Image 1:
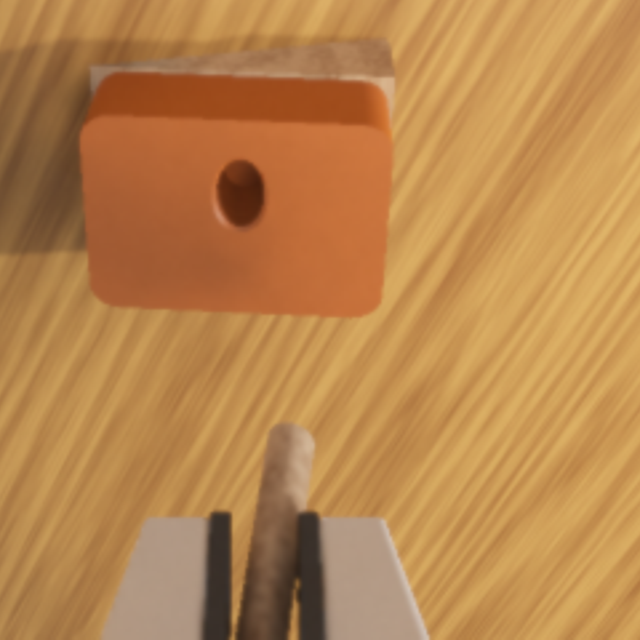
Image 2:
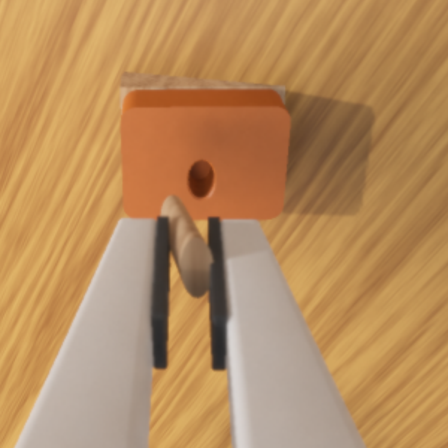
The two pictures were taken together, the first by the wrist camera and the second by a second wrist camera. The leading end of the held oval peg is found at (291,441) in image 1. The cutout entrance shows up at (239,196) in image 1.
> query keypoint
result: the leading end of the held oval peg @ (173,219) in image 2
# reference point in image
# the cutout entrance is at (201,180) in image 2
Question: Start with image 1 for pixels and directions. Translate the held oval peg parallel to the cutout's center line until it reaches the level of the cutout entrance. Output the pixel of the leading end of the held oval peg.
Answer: (295,256)
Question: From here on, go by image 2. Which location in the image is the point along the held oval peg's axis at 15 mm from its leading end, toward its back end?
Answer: (185,244)
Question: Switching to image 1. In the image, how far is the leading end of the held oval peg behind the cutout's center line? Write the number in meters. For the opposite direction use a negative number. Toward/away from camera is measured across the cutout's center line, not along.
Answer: 0.010
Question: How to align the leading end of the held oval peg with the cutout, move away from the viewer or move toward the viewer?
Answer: Toward
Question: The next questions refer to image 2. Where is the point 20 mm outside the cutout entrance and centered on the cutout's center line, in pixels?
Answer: (207,226)
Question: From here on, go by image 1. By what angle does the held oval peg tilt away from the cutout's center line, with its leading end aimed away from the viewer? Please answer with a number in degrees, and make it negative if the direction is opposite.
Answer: -18
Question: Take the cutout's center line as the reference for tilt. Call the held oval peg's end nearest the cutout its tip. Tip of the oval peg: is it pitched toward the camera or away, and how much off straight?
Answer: Toward, 18°
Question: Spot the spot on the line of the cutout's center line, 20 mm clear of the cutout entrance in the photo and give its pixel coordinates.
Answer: (229,299)
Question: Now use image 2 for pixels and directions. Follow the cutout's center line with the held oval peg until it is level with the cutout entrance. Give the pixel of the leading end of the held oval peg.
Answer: (170,146)
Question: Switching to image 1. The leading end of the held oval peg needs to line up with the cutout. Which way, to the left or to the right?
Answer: Left
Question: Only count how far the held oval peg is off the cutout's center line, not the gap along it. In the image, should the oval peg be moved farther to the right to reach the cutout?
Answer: No
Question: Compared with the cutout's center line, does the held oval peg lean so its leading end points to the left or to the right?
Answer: Right
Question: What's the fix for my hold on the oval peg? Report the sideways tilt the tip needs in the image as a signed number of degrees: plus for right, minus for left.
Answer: -7°
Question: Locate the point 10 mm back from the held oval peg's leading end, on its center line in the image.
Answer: (277,534)
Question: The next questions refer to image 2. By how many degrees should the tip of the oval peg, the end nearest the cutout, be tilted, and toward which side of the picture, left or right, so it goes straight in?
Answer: 9° to the right
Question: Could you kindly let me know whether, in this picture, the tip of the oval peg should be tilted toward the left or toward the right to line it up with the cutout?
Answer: The tip should be tilted toward the right.
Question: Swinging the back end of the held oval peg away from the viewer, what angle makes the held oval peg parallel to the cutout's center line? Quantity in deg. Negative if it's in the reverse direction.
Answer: 17
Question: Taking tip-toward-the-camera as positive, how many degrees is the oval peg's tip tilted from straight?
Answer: -17 degrees
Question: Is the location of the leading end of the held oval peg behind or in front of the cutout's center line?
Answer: In front
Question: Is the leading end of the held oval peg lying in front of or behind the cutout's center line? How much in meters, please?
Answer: 0.011 m in front
